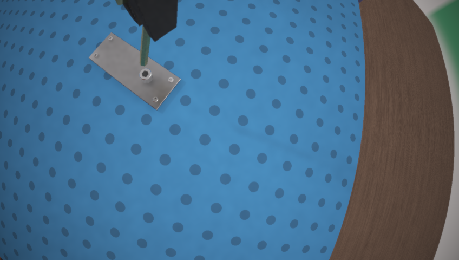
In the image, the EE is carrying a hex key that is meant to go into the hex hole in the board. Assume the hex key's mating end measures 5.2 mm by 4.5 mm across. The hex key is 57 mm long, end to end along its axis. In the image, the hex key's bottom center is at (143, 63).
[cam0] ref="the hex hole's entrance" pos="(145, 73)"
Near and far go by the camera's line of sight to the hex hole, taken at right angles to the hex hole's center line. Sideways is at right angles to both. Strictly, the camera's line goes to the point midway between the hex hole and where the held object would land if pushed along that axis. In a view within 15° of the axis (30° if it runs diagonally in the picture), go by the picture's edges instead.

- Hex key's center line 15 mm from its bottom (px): (144, 46)
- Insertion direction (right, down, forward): [-0.20, 0.13, 0.97]
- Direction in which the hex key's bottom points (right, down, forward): [-0.39, 0.37, 0.84]
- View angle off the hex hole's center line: 27°
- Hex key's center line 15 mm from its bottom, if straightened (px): (138, 51)
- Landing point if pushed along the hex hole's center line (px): (149, 76)
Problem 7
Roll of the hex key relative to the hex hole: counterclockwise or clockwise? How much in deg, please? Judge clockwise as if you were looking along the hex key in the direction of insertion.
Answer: Hard to tell from this view: probably between 12° clockwise and 26° counterclockwise. A closer look or another angle would help.
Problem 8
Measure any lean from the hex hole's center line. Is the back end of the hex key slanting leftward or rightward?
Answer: It slants rightward.
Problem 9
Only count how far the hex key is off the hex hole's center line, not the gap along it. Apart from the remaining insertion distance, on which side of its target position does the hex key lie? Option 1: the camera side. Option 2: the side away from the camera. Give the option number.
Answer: 1
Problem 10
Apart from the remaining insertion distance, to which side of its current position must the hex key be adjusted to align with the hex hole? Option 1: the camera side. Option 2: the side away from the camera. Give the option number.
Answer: 2
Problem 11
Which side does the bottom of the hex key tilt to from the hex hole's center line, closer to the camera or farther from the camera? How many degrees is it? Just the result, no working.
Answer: 7° closer
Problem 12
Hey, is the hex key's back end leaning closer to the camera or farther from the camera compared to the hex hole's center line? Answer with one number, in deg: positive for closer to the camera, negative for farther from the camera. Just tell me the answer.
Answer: -7
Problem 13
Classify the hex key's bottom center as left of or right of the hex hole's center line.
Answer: Right
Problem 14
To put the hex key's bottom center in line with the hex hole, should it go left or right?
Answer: Left
